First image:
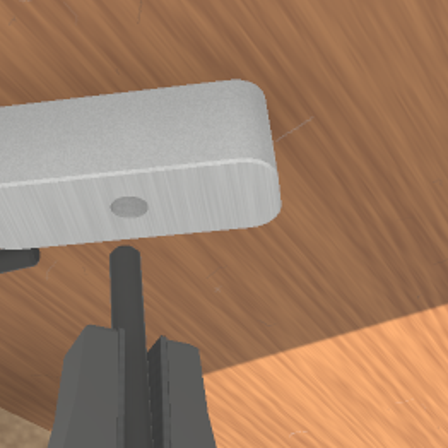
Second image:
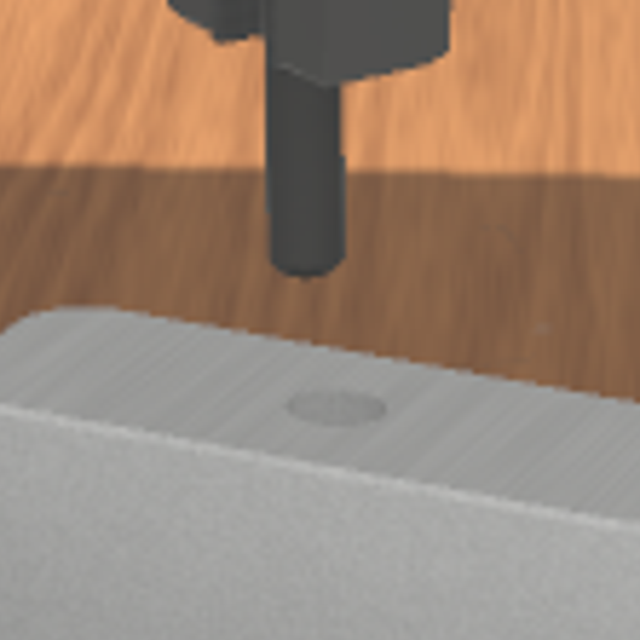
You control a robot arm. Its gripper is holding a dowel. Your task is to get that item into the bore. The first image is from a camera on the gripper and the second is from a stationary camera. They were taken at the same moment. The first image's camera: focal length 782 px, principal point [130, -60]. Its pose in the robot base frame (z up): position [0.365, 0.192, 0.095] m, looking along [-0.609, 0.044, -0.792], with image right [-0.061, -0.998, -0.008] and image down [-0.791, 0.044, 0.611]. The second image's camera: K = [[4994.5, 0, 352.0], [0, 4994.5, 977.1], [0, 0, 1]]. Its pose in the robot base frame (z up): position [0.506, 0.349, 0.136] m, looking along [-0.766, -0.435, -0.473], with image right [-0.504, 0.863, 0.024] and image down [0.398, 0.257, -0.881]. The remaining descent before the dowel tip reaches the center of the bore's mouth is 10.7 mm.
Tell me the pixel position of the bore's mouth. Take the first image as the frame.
[129, 207]
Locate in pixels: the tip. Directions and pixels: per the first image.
[124, 250]
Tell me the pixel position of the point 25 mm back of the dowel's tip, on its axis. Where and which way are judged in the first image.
[133, 430]
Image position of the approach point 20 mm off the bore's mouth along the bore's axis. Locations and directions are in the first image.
[128, 325]
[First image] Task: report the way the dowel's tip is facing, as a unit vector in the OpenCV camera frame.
[-0.05, -0.64, 0.77]
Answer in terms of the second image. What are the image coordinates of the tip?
[306, 270]
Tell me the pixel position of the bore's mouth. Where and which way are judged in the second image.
[336, 407]
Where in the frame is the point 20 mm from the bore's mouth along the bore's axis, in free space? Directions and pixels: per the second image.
[343, 106]
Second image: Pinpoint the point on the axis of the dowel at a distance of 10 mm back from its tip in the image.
[304, 112]
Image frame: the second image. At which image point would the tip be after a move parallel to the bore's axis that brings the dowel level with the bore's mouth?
[303, 431]
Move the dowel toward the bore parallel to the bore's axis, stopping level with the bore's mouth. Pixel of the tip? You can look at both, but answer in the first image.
[125, 190]
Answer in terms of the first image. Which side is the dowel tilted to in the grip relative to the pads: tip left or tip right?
Left
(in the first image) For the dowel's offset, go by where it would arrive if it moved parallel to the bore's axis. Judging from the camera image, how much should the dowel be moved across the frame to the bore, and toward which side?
0.7 mm toward the right
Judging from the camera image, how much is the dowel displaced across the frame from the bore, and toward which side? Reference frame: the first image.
0.7 mm toward the left
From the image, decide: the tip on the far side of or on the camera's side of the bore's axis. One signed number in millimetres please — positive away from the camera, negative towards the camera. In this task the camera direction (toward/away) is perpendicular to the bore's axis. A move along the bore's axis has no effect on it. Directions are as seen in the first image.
-4.7
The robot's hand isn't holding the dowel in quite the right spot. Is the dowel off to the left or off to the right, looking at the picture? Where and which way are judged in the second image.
It's off to the left.
